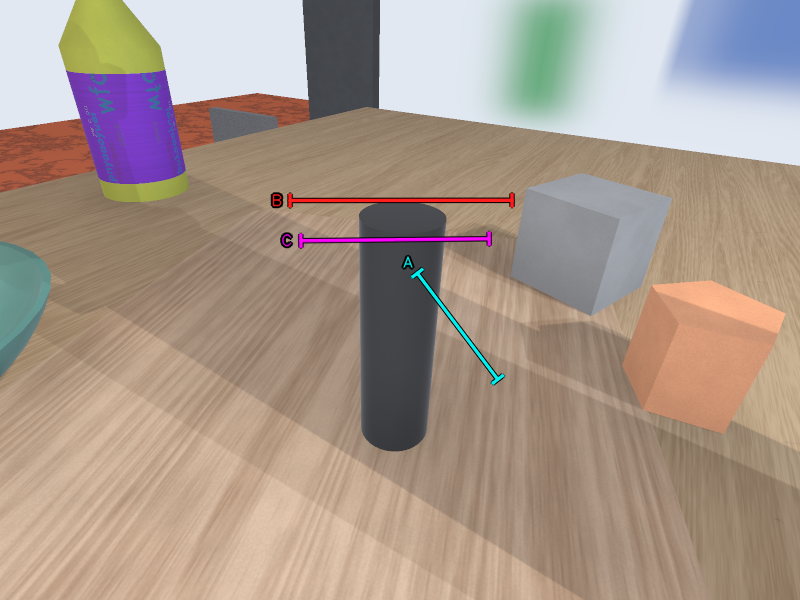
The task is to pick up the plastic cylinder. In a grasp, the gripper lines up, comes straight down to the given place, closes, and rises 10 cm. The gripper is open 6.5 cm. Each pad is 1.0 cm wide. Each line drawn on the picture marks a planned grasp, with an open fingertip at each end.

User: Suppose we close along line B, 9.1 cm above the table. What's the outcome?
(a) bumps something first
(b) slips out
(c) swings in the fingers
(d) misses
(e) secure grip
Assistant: d
